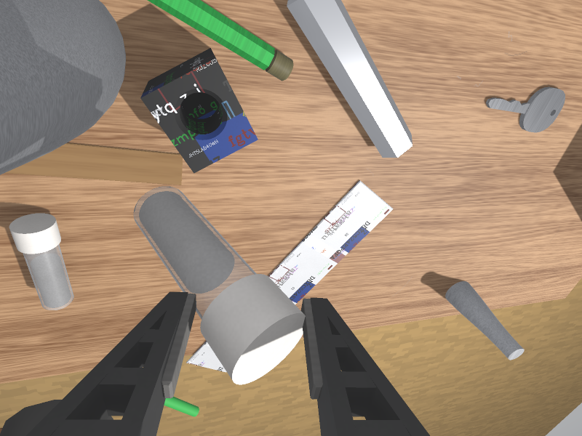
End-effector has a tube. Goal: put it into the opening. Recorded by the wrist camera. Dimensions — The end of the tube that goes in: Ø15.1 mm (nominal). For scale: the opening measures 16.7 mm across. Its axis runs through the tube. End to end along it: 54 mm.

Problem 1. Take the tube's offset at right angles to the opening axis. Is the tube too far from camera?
Yes
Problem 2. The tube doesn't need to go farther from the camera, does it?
No, it doesn't.
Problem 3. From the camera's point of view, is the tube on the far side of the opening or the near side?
The far side
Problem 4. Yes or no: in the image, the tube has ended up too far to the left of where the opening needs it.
Yes
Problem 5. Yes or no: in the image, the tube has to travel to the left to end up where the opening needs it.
No
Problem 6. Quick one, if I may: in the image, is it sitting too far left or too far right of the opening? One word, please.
left
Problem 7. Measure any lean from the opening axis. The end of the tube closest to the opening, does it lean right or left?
It leans left.
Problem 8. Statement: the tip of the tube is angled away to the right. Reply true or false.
false
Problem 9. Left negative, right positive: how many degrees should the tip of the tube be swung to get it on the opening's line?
26°
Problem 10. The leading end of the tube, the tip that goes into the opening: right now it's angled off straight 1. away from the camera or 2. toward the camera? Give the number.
2
